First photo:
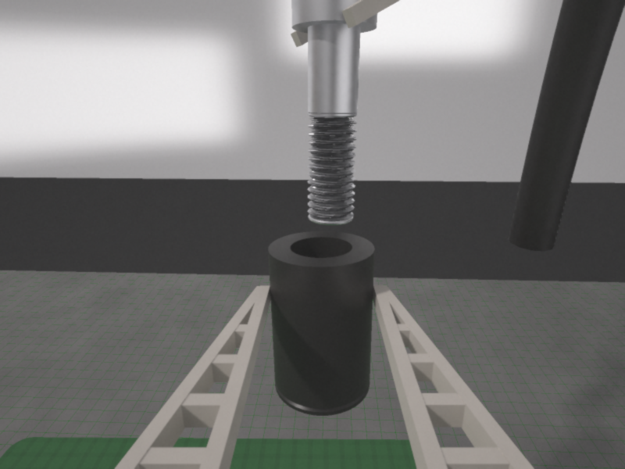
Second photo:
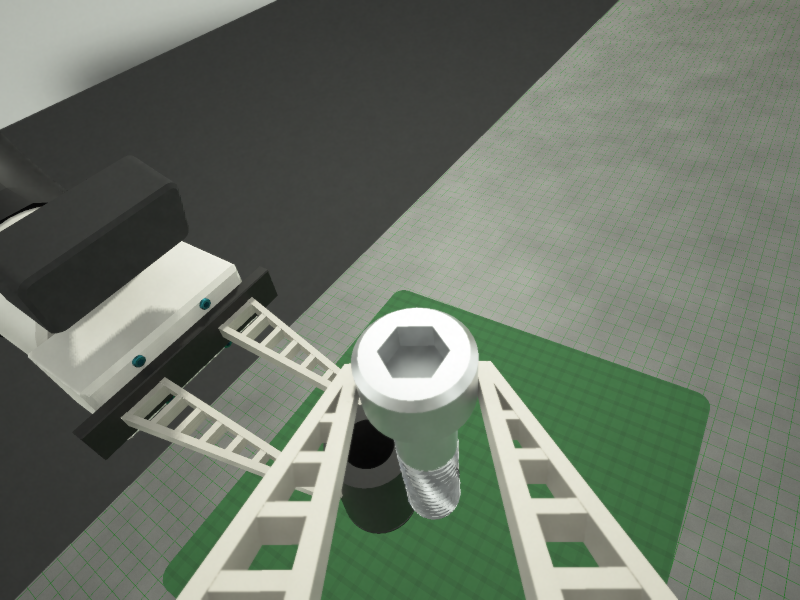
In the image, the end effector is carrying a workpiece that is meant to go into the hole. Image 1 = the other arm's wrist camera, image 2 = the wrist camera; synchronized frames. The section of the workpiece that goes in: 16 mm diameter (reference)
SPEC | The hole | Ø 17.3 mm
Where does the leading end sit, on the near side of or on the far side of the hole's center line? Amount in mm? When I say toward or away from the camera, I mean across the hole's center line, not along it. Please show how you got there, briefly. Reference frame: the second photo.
The second photo: leading end at (434, 493), hole at (368, 443)
The first photo: leading end at (330, 218), hole at (321, 246)
Let g be the gap along the axis, d the offset away from the second photo's camera, and s the offset to the right in the second photo
s ≈ 17.8 mm
In the second photo it looks -19.3 mm out along the axis: 0.45 g + 0.89 d - 0.11 s = -19.3
In the first photo it looks 9.6 mm out along the axis: 0.94 g - 0.22 d + 0.25 s = 9.6
Solving: g = 0.8 mm, d = -19.9 mm
Answer: 19.9 mm to the near side
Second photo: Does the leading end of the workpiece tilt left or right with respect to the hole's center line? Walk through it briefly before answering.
Leading end at (434, 493)
50 mm back along its center line: (421, 408)
If it were straight, that would be at (430, 409)
The difference has a component of 8.6 px left
At about 4.45 px/mm, that's 8.6 / 4.45 = 1.9 mm
Its tail end leans asin(1.9 / 50) = 2° that way, so its leading end points right
Answer: Right
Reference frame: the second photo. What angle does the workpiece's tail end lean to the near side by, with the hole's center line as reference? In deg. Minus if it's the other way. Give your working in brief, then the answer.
Leading end at (434, 493)
50 mm back along its center line: (421, 408)
If it were straight, that would be at (430, 409)
The difference has a component of 2.4 px to the far side
At about 4.01 px/mm, that's 2.4 / 4.01 = 0.6 mm
Its tail end leans asin(0.6 / 50) = 1° that way, so its leading end points to the near side
Answer: -1
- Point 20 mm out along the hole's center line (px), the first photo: (320, 174)
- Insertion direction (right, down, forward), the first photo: [0.01, 0.95, 0.30]
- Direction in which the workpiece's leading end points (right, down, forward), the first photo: [0.00, 0.94, 0.33]
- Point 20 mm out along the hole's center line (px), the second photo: (360, 412)
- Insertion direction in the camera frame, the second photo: [0.06, 0.67, 0.74]
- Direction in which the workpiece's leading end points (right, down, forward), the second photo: [0.10, 0.67, 0.73]
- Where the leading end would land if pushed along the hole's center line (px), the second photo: (434, 494)
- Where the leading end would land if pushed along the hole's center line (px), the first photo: (330, 220)
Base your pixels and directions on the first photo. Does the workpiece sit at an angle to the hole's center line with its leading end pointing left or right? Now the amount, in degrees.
1° left
